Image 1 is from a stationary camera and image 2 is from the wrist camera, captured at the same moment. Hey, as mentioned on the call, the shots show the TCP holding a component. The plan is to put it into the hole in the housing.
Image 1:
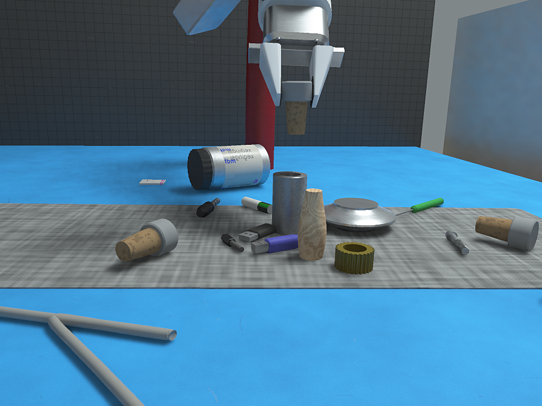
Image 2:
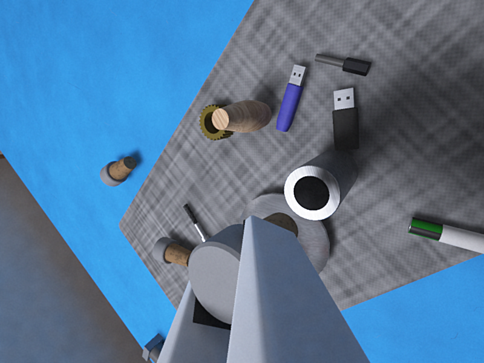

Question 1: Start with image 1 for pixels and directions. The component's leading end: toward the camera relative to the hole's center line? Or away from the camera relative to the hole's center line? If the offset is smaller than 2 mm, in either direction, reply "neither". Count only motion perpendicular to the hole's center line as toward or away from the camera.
Away
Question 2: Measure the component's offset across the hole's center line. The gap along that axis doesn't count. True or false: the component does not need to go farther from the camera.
True
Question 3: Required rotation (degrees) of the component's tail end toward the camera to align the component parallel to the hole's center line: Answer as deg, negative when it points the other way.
-2
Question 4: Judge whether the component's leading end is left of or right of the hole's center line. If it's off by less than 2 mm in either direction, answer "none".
Right
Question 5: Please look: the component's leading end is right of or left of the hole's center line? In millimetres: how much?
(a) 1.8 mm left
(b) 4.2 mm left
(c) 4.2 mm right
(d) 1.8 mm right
c
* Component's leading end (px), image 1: x=296, y=133
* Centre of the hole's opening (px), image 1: x=290, y=174
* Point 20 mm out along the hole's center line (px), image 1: x=290, y=152
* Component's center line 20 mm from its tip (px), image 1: x=296, y=111
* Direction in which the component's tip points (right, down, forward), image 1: [0.01, 0.96, 0.27]
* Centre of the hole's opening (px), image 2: x=310, y=193
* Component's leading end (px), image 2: x=281, y=228
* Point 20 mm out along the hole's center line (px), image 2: x=297, y=205
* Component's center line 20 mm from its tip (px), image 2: x=260, y=248
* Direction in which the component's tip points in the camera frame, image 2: [0.53, -0.23, 0.82]
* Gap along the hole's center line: 36.5 mm
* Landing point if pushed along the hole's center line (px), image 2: x=308, y=202
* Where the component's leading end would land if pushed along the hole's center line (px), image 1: x=294, y=173
